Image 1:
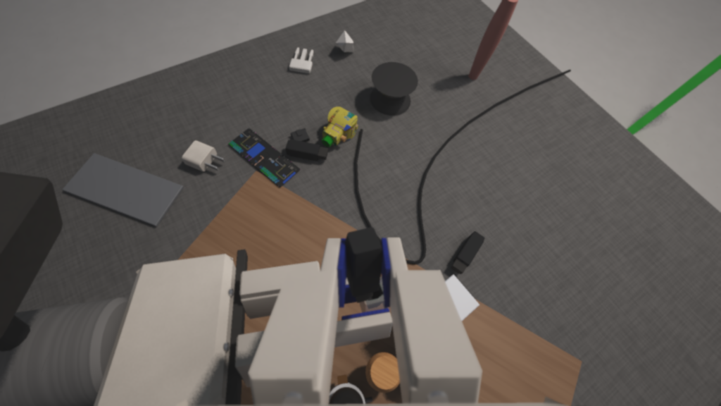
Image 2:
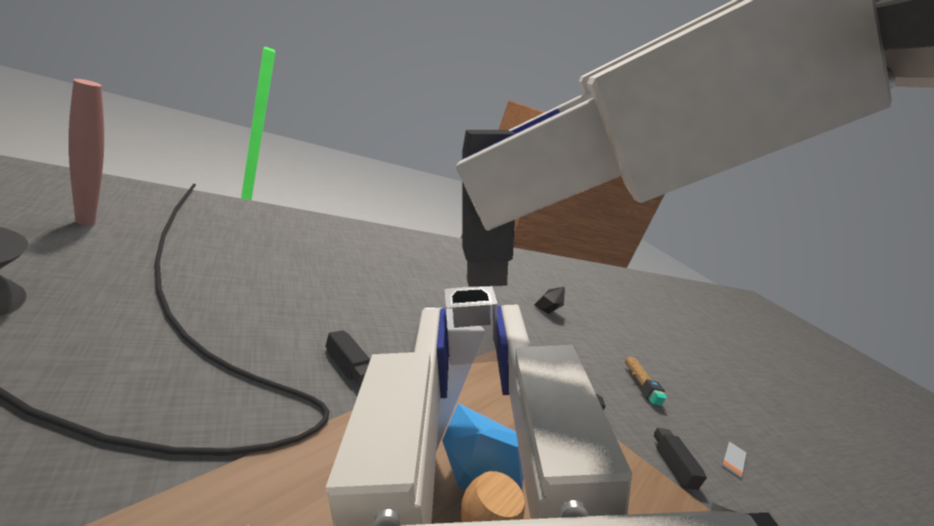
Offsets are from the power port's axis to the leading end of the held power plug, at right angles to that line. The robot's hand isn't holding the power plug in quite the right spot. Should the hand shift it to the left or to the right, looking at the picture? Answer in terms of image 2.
It should shift it to the left.

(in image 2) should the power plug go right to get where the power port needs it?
no

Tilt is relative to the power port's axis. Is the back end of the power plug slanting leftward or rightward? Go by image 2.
It slants rightward.

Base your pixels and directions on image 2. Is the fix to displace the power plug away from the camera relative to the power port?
Yes

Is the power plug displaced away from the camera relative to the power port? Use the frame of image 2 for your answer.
No
